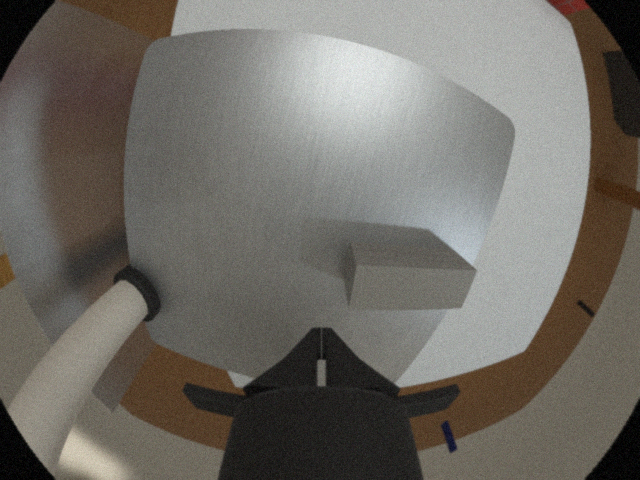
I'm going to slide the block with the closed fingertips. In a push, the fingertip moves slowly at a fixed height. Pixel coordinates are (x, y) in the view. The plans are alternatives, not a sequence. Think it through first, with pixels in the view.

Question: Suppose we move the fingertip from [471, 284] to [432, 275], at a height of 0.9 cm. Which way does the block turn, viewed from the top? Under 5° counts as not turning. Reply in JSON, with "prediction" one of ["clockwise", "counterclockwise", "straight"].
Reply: Center of mass: [409, 276]
The line of the push goes through the center of mass.
That leaves almost no lever to turn it.
Answer: {"prediction": "straight"}

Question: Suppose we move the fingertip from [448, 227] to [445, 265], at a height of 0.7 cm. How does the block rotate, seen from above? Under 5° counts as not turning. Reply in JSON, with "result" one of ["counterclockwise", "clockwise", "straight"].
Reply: Center of mass: [409, 276]
Looking along the push, its line passes 5.2 cm left of the center of mass.
Pushing on the left turns it clockwise.
Answer: {"result": "clockwise"}

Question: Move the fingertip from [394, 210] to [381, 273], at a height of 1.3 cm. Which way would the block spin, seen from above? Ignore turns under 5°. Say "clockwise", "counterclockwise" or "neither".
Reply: Center of mass: [409, 276]
Looking along the push, its line passes 2.7 cm right of the center of mass.
Pushing on the right turns it counterclockwise.
Answer: counterclockwise

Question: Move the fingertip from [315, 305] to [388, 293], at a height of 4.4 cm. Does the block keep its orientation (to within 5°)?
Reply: Center of mass: [409, 276]
The line of the push goes through the center of mass.
That leaves almost no lever to turn it.
Answer: Yes

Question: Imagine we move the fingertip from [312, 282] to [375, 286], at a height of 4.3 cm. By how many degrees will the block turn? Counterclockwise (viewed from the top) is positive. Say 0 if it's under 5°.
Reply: Center of mass: [409, 276]
Looking along the push, its line passes 0.1 cm right of the center of mass.
That leaves almost no lever to turn it.
Answer: 0
